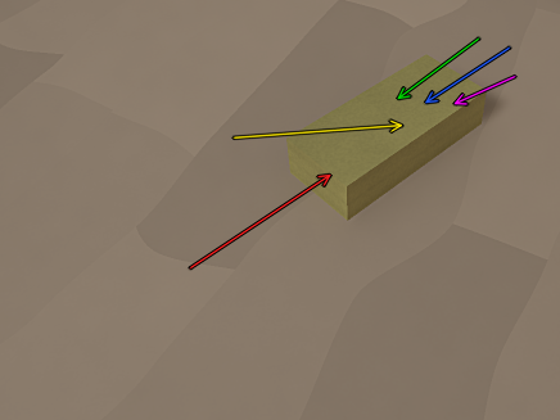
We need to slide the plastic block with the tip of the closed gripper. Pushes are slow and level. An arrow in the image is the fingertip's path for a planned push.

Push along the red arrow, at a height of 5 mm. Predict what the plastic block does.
It slides along with almost no turn.
